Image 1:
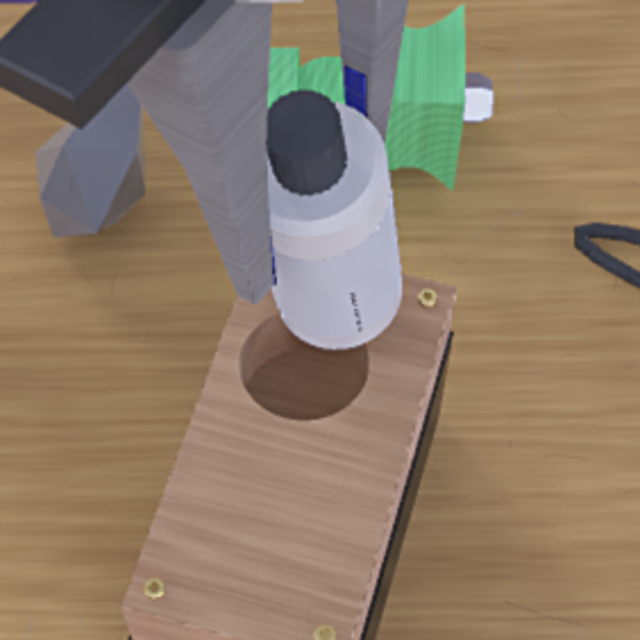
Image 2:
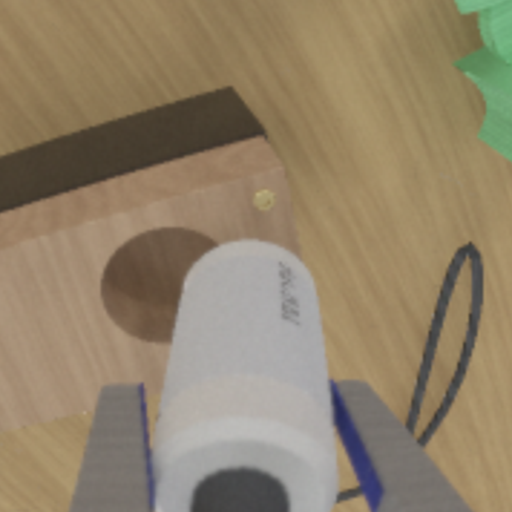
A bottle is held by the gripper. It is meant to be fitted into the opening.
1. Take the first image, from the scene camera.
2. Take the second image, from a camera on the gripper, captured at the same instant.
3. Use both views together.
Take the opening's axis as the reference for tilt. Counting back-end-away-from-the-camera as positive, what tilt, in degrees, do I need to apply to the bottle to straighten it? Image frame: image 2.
4 degrees
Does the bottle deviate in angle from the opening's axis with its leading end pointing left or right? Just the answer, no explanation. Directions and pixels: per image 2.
Right
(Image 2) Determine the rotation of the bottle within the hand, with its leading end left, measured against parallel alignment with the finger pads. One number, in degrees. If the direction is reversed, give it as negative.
-12
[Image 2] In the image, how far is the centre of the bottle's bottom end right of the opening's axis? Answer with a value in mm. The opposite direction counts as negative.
+15.9
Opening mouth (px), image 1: (304, 363)
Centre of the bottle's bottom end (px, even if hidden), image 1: (339, 294)
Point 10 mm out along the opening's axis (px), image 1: (303, 338)
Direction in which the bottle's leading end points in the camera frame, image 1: [0.13, 0.25, 0.96]
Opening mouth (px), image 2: (168, 288)
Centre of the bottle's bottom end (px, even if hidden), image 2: (249, 296)
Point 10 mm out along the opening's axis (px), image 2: (172, 314)
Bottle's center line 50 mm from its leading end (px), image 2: (242, 472)
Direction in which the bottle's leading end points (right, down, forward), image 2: [0.20, -0.52, 0.83]
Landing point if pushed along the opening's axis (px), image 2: (244, 282)
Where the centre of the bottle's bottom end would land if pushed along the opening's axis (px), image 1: (339, 309)
